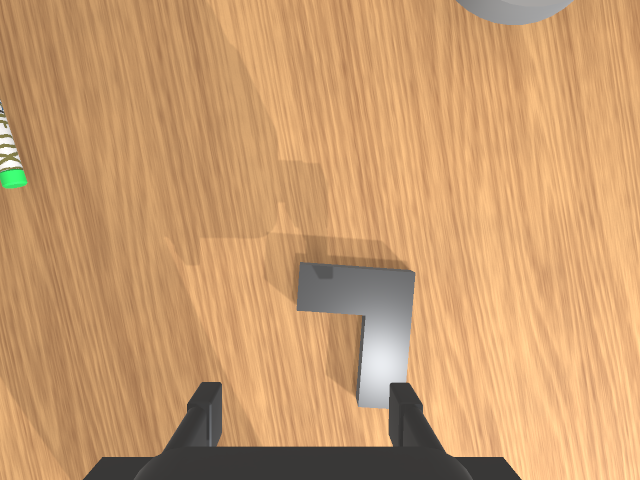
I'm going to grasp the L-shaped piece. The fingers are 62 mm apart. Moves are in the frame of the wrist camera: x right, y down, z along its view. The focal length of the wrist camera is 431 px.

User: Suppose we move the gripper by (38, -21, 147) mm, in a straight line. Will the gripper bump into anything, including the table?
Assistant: Yes

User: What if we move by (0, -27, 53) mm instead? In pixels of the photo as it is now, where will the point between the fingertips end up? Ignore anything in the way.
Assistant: (309, 311)
